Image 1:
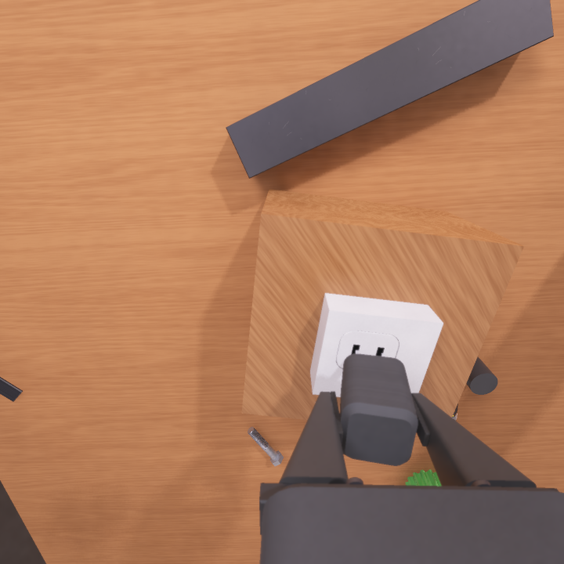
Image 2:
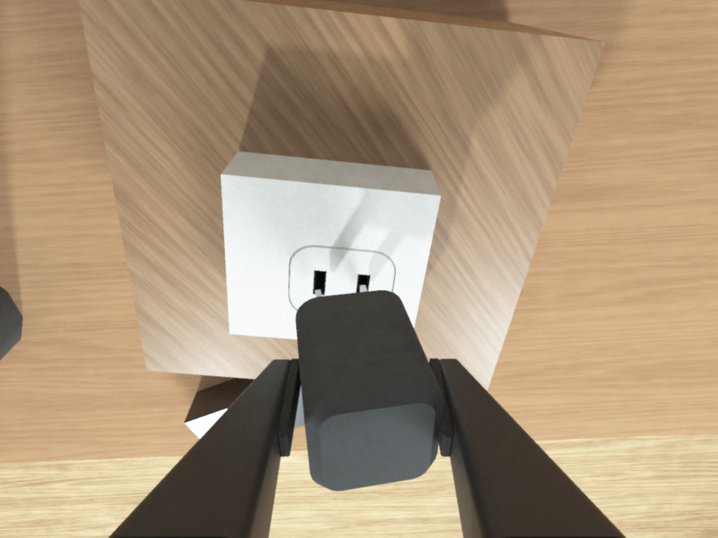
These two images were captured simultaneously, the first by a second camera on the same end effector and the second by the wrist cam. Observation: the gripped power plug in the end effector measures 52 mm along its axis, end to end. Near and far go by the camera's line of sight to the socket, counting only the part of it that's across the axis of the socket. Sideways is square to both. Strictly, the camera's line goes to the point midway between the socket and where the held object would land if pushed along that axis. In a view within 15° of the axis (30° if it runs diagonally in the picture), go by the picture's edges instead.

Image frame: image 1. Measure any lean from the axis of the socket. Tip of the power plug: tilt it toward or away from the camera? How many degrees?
Toward, 5°
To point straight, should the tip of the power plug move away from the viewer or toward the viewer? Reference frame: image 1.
toward
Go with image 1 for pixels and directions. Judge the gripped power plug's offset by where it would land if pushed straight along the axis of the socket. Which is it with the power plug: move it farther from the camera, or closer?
Move it farther from the camera, 0.7 mm.
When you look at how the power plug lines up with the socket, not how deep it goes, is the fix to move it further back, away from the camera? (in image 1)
Yes
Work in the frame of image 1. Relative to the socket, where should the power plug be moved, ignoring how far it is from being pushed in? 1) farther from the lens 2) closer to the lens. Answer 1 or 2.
1
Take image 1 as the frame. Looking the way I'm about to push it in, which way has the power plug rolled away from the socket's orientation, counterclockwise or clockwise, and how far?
Counterclockwise, 6°.
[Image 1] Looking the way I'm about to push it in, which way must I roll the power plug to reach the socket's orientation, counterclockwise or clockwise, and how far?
Clockwise, 6°.
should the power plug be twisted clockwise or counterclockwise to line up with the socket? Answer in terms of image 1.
clockwise
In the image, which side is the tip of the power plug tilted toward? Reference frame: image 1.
Right
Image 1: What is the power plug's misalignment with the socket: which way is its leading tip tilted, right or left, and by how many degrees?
Right, 9 degrees
